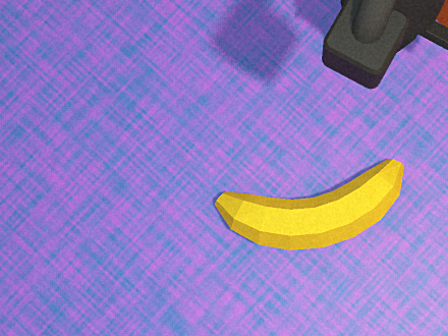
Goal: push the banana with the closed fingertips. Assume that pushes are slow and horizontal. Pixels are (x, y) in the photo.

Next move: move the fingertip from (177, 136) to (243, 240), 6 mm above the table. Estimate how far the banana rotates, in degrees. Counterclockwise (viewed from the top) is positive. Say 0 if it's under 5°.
24
